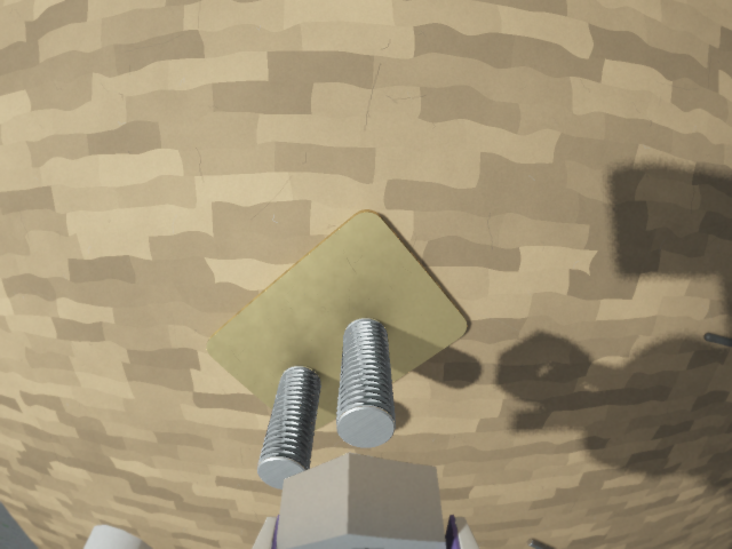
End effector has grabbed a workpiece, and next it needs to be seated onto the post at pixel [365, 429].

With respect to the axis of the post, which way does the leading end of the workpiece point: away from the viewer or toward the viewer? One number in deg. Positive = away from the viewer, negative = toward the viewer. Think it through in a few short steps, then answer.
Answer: If it were straight, the workpiece would be seen about 53° from end-on
It's seen about 64° from end-on
Its rear end leans 64 - 53 = 11° away from the viewer, so its leading end points toward the viewer
=> -11
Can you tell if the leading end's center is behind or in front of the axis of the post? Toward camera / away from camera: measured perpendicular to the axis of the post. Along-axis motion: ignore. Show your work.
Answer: Leading end at [365, 492], post at [365, 429]
Gap along the axis ≈ 40.8 mm
Pushed straight on, it lands at [365, 383]
Its miss has a component of 46.1 px toward the viewer
Scale that way ≈ 2.37 px/mm
Offset = 46.1 / 2.37 = 19.5 mm
=> in front
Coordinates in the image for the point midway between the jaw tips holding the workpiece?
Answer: [366, 532]
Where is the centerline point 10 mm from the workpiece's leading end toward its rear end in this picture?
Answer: [366, 533]
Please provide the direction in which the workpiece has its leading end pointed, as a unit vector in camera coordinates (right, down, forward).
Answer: [-0.01, -0.56, 0.83]
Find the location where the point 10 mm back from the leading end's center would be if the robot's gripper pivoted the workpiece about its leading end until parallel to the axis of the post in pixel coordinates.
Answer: [365, 529]
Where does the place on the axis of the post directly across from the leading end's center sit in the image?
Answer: [366, 535]
